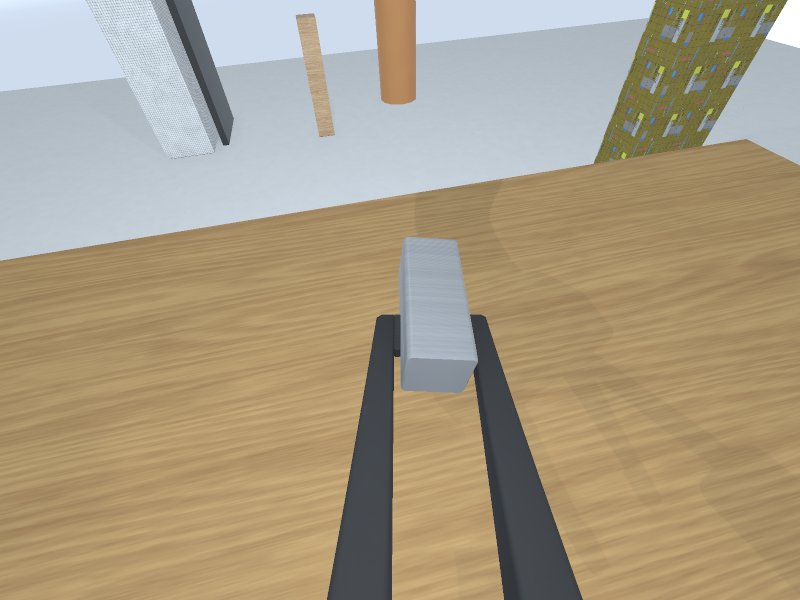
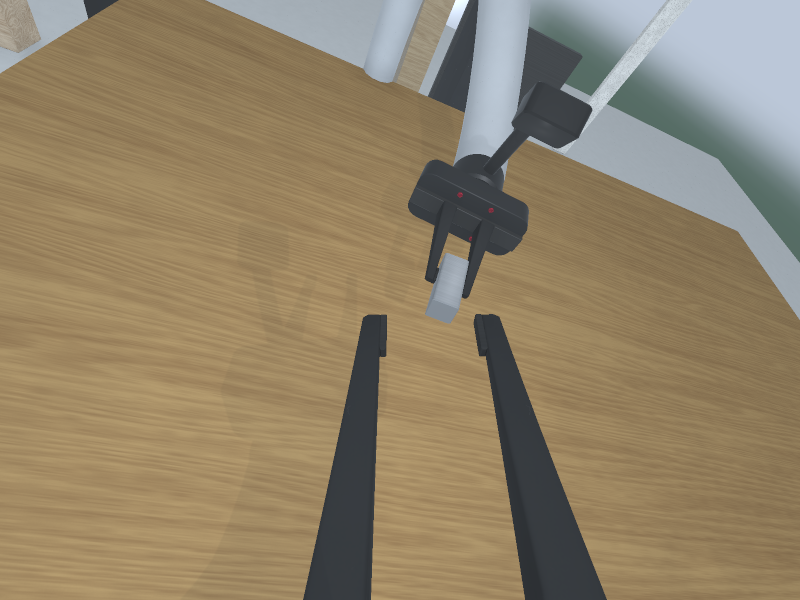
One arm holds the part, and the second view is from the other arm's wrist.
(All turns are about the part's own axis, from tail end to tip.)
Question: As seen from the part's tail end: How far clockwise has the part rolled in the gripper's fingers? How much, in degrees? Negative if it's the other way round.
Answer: +6

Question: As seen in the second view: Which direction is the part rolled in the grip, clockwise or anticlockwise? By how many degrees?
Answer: anticlockwise, 6°

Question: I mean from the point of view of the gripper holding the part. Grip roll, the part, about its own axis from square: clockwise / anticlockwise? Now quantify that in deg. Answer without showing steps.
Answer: clockwise, 6°
